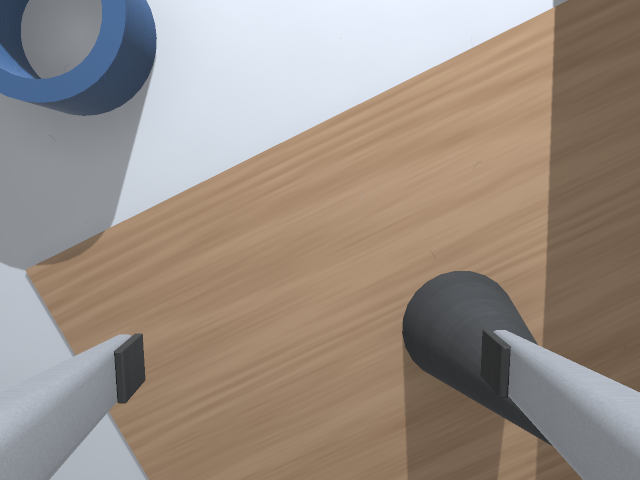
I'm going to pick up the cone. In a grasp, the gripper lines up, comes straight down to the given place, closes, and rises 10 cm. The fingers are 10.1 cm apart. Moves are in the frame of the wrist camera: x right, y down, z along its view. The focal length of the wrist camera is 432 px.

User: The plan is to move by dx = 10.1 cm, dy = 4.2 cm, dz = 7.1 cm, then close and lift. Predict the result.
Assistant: It's held firmly, and lifts cleanly.
